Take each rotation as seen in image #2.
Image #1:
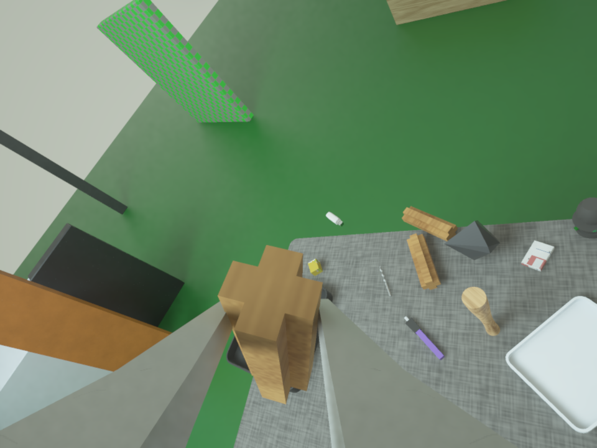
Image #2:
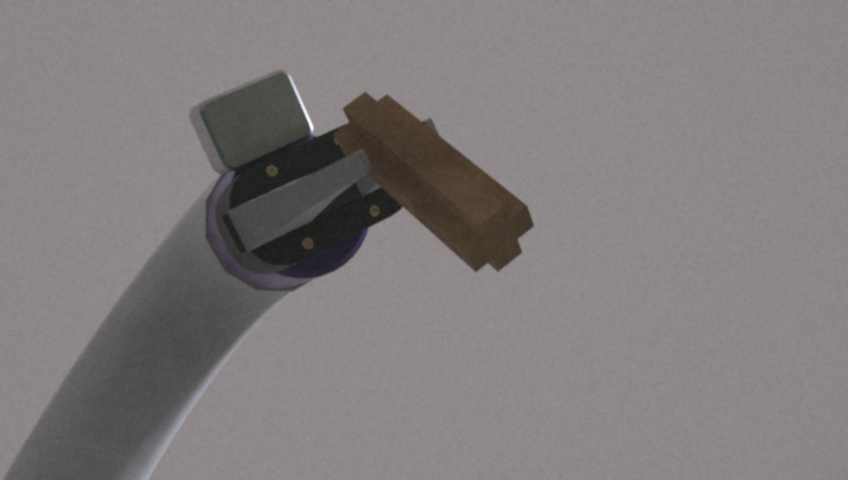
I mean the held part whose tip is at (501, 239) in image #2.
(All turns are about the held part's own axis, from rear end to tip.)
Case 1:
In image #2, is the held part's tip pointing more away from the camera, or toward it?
toward
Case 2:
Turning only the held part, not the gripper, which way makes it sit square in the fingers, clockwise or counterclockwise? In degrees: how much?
clockwise, 15°
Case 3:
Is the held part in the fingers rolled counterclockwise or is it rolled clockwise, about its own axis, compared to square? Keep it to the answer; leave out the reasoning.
counterclockwise
